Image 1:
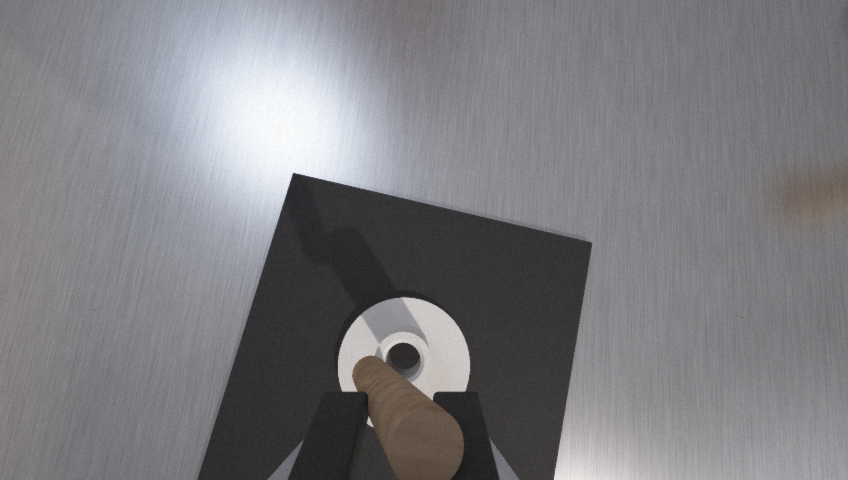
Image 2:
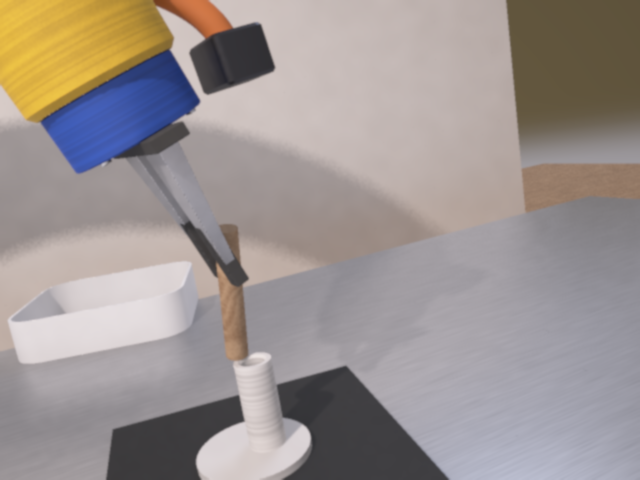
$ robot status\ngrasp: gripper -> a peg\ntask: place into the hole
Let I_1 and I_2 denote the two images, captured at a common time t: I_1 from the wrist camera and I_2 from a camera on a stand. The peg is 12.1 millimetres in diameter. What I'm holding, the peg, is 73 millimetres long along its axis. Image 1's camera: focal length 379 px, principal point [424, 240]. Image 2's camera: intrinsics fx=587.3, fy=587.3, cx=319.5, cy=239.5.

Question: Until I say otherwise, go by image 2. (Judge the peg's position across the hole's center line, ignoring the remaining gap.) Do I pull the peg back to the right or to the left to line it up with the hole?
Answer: right

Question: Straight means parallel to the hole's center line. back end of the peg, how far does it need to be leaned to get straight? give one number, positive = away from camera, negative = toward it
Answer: +13°

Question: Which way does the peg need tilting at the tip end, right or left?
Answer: Right

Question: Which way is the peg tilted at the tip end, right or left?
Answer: Left

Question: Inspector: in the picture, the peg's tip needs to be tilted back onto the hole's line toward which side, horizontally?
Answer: Right

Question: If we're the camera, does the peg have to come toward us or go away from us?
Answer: toward us

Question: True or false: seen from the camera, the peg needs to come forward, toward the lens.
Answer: True
